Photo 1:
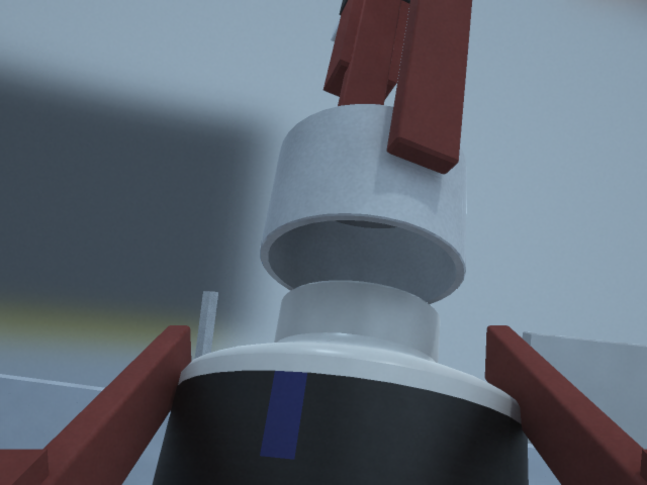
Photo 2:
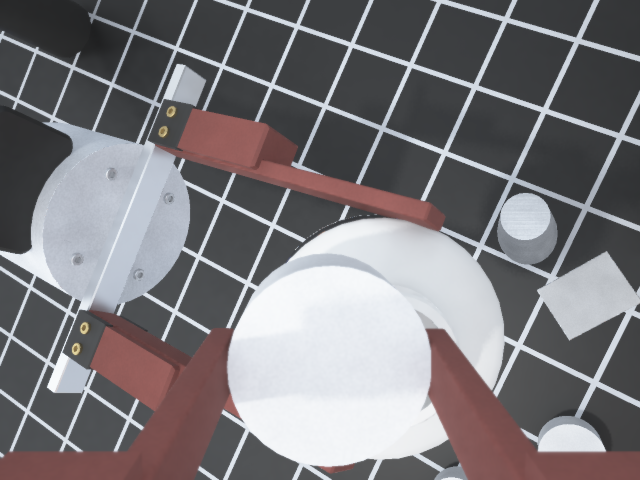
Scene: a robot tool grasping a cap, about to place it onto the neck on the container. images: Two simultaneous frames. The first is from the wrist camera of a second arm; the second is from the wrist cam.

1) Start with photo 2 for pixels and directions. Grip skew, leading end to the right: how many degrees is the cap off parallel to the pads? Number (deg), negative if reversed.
-2

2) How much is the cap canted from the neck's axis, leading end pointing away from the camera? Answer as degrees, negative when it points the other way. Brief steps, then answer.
If it were straight, the cap would be seen about 14° from end-on
It's seen about 14° from end-on
Its back end leans 14 - 14 = 0°
=> 0

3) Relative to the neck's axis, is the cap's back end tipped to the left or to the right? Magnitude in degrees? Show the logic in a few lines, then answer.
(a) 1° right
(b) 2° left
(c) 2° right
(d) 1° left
Leading end at [325, 336]
20 mm back along its center line: [329, 359]
If it were straight, that would be at [325, 359]
The difference has a component of 3.1 px to the right
At about 4.56 px/mm, that's 3.1 / 4.56 = 0.7 mm
Its back end leans asin(0.7 / 20) = 2° that way, so its leading end points to the left
=> c

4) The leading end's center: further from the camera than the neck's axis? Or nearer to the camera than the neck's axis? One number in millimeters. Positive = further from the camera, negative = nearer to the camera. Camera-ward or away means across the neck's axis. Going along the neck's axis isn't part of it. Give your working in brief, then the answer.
Photo 2: leading end at [325, 336], neck at [390, 362]
Photo 1: leading end at [360, 270], neck at [360, 312]
Let g be the gap along the axis, d the offset away from photo 2's camera, and s the offset to the right in photo 2
s ≈ -14.8 mm
In photo 2 it looks -12.0 mm out along the axis: 0.31 g + 0.94 d + 0.15 s = -12.0
In photo 1 it looks 8.6 mm out along the axis: 0.93 g - 0.2 d - 0.3 s = 8.6
Solving: g = 2.1 mm, d = -11.1 mm
=> -11.1
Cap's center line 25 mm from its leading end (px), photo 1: [370, 173]
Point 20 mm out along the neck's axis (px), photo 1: [368, 237]
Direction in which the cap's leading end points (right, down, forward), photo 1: [-0.12, 0.87, -0.48]
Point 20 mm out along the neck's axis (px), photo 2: [401, 388]
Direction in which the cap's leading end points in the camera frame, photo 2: [-0.04, -0.09, 1.00]
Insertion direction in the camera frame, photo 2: [-0.01, -0.08, 1.00]
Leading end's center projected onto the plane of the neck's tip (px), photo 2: [325, 334]
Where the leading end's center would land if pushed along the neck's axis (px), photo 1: [359, 279]

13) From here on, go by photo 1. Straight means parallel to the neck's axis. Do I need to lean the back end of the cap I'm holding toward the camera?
Yes.

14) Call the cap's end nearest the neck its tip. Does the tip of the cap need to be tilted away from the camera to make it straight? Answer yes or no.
yes
